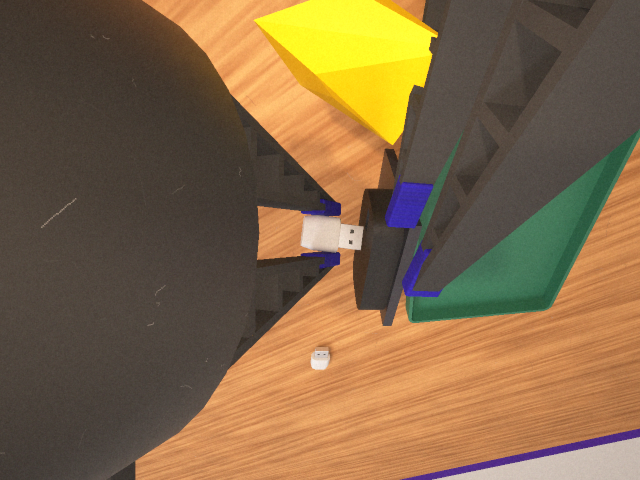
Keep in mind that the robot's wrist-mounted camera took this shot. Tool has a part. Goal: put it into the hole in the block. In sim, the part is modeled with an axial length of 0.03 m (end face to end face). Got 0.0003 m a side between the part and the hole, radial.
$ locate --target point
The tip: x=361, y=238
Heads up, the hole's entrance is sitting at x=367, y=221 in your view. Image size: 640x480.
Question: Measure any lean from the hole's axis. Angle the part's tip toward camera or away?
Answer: toward

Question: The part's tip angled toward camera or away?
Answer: away

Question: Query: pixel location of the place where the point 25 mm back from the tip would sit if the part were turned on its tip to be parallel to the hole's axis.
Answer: x=311, y=237

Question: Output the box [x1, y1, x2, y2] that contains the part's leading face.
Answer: [358, 226, 364, 250]

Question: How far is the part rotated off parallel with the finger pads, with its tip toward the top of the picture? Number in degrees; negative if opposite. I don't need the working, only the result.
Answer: -6

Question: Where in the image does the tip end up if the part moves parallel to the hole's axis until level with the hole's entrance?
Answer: x=365, y=238

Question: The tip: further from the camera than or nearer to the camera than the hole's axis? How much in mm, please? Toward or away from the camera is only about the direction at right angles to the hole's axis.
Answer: Hard to tell from this view: probably between 5 mm nearer and 7 mm further. A closer look or another angle would help.

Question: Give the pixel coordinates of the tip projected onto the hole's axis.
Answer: x=363, y=221

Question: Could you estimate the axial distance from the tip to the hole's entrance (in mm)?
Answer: 2 mm

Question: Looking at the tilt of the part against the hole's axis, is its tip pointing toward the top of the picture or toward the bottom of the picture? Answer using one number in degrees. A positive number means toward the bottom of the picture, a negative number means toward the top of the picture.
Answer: +6

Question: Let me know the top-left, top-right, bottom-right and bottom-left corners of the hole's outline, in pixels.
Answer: x=368, y=207, x=369, y=214, x=366, y=234, x=364, y=227

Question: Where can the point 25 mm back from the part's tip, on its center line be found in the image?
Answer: x=312, y=232

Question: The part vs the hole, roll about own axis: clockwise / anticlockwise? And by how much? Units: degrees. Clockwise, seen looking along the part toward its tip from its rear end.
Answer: Anticlockwise, 42 degrees

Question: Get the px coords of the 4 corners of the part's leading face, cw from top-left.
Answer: x=361, y=226, x=364, y=226, x=361, y=250, x=358, y=249
